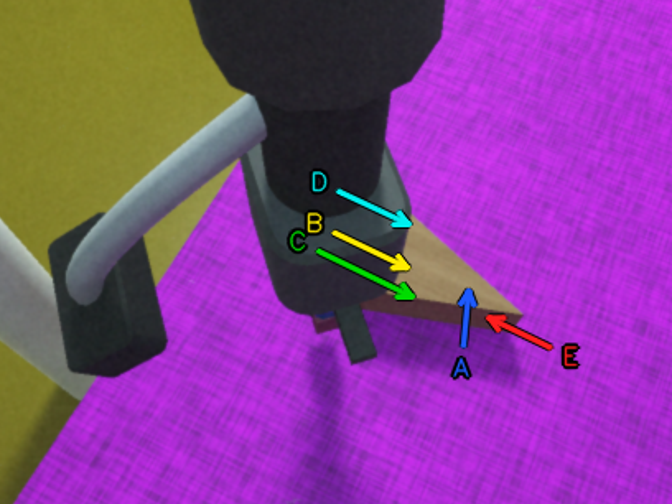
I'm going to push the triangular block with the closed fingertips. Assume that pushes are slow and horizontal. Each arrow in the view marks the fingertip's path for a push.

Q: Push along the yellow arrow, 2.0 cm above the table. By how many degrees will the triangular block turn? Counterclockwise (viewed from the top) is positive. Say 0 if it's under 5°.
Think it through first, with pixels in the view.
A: The push goes from (334, 232) to (407, 267).
In the view, it goes mostly right.
The center of mass is at (420, 278). Projected to the push's height, it's at (422, 274).
The push's line passes through the center of mass.
Pushing right, through the center of mass, slides it with almost no turn.
Answer: 0
